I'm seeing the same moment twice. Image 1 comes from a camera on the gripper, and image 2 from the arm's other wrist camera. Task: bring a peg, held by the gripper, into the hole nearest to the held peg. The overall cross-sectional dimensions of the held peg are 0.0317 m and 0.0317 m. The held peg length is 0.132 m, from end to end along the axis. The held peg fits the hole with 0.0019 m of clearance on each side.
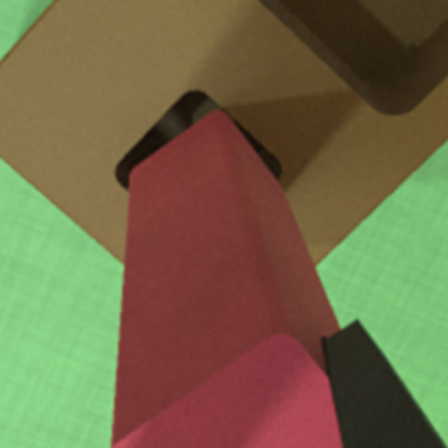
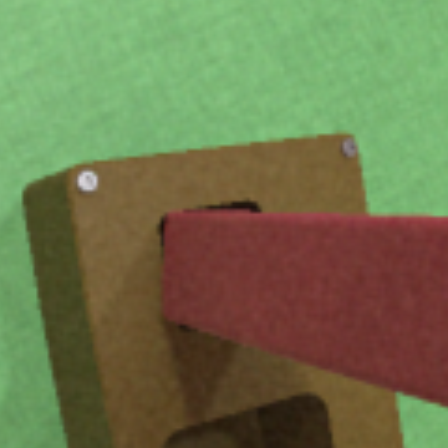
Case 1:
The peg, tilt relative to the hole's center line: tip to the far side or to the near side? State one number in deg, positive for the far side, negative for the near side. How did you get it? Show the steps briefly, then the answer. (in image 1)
If it were straight, the peg would be seen about 18° from end-on
It's seen about 18° from end-on
Its back end leans 18 - 18 = 0°
=> 0
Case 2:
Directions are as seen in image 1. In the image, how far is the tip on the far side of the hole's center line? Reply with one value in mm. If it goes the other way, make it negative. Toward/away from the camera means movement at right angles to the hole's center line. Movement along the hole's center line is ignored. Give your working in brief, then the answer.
Image 1: tip at [207, 185], hole at [197, 171]
Image 2: tip at [213, 266], hole at [219, 264]
Let g be the gap along the axis, d the offset away from image 1's camera, and s the offset to the right in image 1
s ≈ 3.2 mm
In image 1 it looks 3.1 mm out along the axis: 0.3 g + 0.95 d - 0.02 s = 3.1
In image 2 it looks -1.6 mm out along the axis: 0.47 g - 0.57 d - 0.68 s = -1.6
Solving: g = 3.8 mm, d = 2.1 mm
=> +2.1
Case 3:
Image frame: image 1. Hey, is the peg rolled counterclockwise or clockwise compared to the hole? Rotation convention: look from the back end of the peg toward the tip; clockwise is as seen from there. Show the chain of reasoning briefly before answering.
Across its tip, its midline runs from [160, 218] to [254, 151]
Matched to the hole, that would run from [168, 226] to [247, 143]
So it's rolled about 11° clockwise
=> Clockwise
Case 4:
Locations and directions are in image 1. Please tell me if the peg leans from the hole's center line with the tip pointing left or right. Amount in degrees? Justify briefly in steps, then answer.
Tip at [207, 185]
50 mm back along its center line: [219, 253]
If it were straight, that would be at [196, 254]
The difference has a component of 23.3 px right
At about 4.5 px/mm, that's 23.3 / 4.5 = 5.2 mm
Its back end leans asin(5.2 / 50) = 6° that way, so its tip points left
=> Left, 6°
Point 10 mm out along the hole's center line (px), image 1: [195, 182]
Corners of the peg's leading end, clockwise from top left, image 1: [125, 174], [220, 105], [288, 195], [195, 261]
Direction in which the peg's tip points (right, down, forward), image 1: [-0.07, -0.24, 0.97]
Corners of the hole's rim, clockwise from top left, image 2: [156, 214], [259, 198], [278, 310], [176, 334]
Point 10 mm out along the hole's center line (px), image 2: [235, 263]
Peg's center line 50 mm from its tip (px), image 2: [296, 279]
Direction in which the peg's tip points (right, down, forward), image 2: [-0.51, -0.01, 0.86]
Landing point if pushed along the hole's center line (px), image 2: [207, 266]
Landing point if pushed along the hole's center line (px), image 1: [208, 180]
